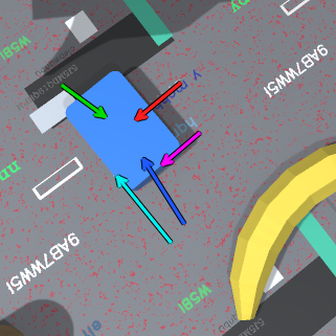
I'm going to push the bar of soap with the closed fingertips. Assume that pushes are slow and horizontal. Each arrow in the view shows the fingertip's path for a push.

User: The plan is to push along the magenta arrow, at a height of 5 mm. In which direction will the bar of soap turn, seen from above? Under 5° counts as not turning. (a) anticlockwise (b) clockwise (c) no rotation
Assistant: b
